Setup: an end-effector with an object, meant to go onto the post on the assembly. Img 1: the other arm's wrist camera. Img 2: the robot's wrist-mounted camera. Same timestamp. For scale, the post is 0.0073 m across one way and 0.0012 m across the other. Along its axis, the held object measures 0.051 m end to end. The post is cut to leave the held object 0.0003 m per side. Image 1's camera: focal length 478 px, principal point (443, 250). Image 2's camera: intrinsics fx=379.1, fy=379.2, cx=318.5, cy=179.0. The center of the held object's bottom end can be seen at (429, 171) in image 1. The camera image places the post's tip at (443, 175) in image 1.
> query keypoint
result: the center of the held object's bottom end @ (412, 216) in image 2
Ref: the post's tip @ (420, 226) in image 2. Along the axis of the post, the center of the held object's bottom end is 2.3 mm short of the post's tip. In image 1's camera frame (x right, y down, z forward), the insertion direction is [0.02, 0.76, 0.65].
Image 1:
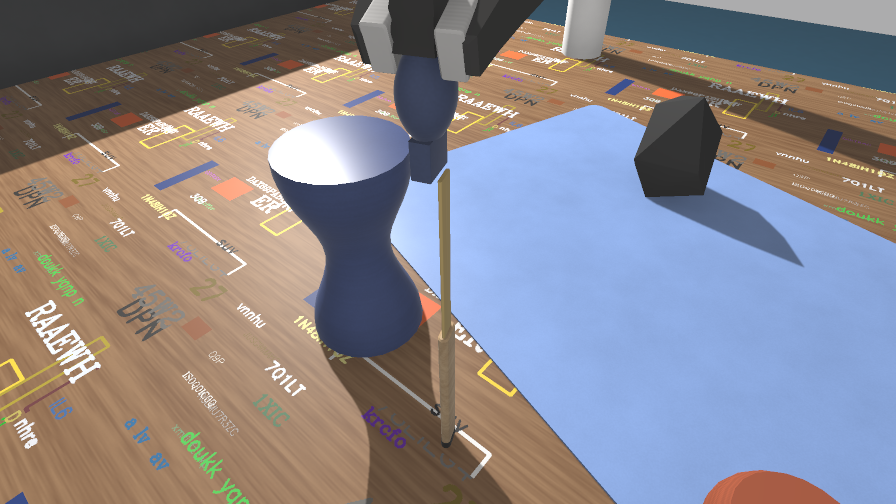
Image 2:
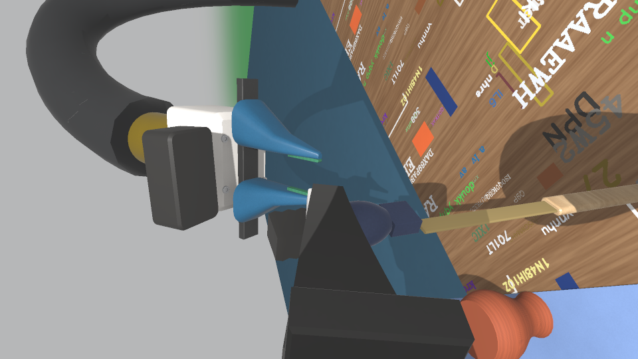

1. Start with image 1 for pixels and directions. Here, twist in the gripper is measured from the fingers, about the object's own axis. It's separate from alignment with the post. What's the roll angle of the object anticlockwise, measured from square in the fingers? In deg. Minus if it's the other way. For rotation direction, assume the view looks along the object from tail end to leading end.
-2
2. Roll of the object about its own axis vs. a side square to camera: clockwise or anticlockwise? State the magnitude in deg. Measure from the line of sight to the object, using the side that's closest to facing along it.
24° clockwise
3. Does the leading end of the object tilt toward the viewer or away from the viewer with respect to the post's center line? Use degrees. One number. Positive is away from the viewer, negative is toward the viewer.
0
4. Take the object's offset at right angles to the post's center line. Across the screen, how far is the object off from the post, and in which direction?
3.7 mm to the left
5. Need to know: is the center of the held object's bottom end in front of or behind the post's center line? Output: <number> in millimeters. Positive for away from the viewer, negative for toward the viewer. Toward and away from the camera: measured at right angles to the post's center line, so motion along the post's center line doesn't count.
-1.7
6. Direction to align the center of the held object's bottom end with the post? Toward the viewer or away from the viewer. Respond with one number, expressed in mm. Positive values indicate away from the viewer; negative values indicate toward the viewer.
1.7
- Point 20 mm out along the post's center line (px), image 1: (442, 102)
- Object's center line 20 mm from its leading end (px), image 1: (426, 97)
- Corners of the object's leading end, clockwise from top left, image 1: (428, 158), (447, 162), (431, 185), (410, 181)
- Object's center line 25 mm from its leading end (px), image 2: (348, 225)
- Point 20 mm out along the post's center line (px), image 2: (370, 234)
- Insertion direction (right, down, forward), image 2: [0.94, -0.09, 0.34]
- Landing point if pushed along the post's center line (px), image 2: (417, 215)
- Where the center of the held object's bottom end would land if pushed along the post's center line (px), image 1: (429, 179)
